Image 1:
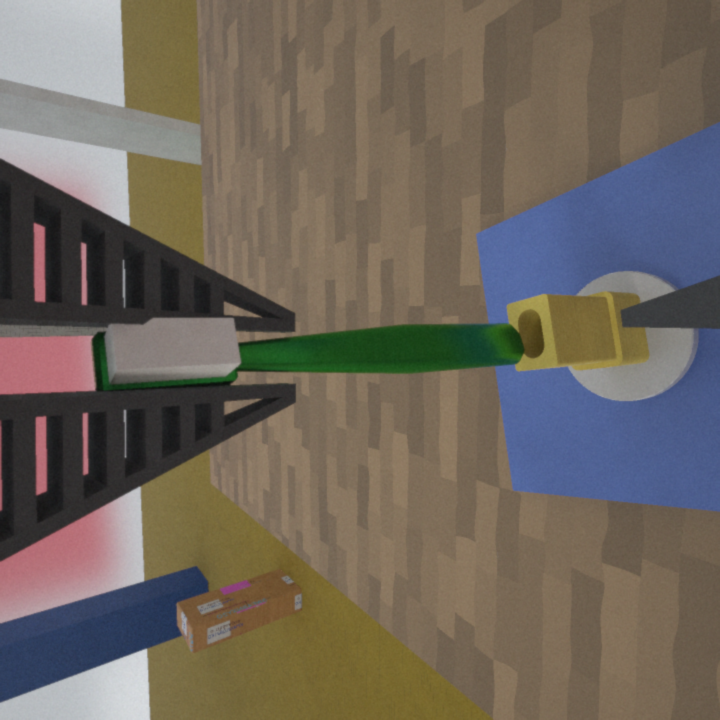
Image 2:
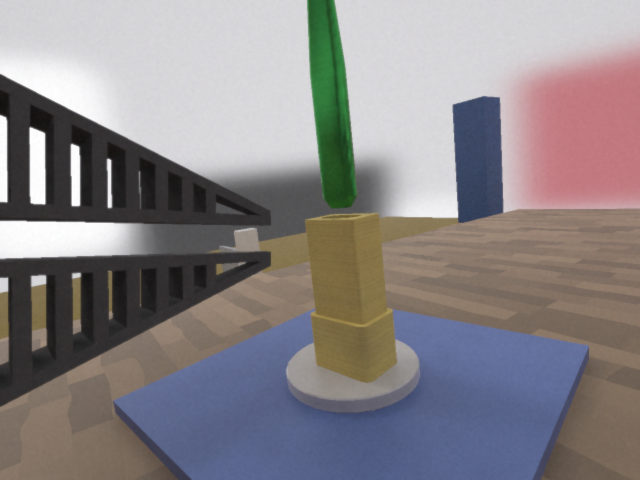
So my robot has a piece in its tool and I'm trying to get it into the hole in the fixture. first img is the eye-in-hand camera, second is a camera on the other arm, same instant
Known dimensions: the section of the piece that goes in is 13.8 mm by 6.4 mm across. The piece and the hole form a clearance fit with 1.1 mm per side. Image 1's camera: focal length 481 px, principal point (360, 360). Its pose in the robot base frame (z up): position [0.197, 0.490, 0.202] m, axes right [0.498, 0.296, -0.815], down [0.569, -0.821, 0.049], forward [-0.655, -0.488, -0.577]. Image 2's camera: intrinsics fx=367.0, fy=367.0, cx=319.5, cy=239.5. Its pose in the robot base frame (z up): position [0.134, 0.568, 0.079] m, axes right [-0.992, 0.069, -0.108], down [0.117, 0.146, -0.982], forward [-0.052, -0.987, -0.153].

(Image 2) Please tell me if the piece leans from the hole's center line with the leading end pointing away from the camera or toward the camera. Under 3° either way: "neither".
neither

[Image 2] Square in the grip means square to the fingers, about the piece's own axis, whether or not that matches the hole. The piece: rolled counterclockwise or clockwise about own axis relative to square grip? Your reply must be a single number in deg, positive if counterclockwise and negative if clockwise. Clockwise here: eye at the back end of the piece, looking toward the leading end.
18

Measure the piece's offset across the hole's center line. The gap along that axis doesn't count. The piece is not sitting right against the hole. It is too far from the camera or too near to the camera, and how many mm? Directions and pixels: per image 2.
Too far from the camera, by 4.2 mm.

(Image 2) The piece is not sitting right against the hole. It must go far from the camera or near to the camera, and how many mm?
Near to the camera, by 4.2 mm.

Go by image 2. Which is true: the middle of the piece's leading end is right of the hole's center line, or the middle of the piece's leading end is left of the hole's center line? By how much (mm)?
right, 0.3 mm

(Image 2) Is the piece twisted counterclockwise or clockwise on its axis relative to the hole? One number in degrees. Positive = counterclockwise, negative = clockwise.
10

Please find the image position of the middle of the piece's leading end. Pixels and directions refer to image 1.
(517, 343)

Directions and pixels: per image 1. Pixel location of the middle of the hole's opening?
(530, 333)

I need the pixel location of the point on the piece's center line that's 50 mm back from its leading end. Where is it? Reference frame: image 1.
(399, 349)

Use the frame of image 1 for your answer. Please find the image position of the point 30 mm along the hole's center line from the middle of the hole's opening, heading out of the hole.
(467, 335)

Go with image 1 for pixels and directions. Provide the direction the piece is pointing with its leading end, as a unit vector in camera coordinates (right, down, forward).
[0.82, -0.05, 0.58]

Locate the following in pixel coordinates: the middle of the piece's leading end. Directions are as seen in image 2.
(341, 207)

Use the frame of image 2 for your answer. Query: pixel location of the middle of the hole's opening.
(341, 216)

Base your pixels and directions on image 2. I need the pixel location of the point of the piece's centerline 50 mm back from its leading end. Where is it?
(326, 64)

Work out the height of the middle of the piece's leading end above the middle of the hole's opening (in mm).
2.9 mm

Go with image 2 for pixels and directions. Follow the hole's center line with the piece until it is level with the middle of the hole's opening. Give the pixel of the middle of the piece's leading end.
(341, 215)

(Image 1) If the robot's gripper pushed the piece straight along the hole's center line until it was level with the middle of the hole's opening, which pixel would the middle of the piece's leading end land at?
(523, 343)

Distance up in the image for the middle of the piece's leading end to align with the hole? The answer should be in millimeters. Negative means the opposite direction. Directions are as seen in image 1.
3.0

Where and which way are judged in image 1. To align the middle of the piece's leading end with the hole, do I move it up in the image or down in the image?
up
